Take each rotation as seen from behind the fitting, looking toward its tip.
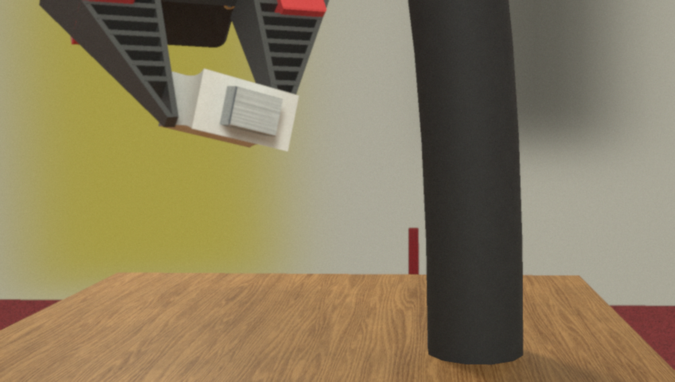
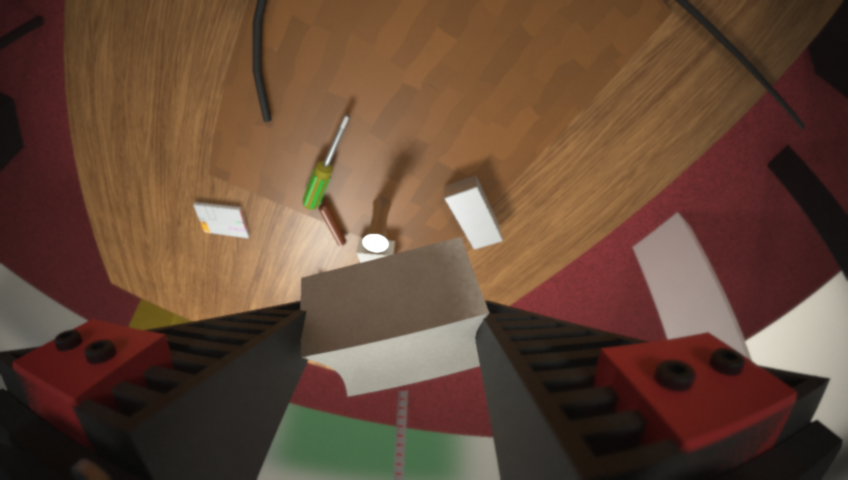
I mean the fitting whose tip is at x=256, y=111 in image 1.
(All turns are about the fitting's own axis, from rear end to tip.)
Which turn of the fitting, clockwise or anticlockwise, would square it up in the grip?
clockwise
